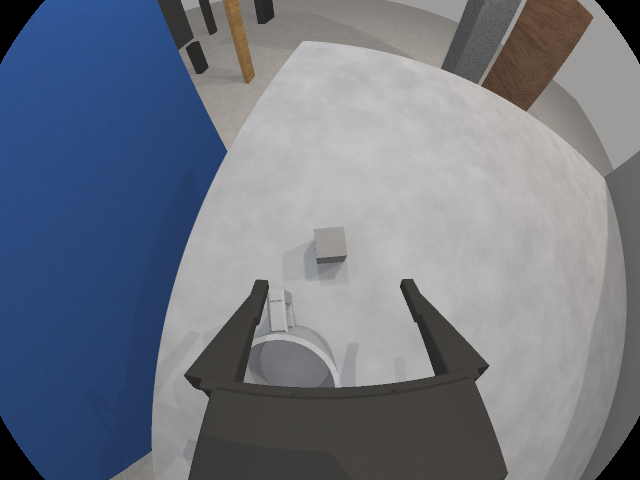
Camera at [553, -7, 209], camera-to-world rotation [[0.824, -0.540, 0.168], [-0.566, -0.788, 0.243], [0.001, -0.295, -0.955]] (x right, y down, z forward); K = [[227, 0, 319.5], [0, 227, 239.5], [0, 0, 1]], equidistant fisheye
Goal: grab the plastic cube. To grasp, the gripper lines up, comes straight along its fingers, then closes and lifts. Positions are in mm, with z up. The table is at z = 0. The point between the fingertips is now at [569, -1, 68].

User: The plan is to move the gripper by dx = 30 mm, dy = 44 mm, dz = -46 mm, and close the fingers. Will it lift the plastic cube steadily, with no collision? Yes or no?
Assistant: Yes

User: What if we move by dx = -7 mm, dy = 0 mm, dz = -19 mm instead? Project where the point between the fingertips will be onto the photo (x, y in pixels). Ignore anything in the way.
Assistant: [325, 293]

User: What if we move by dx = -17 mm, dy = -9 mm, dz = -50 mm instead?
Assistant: [321, 311]

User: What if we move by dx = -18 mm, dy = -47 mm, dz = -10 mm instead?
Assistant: [353, 359]
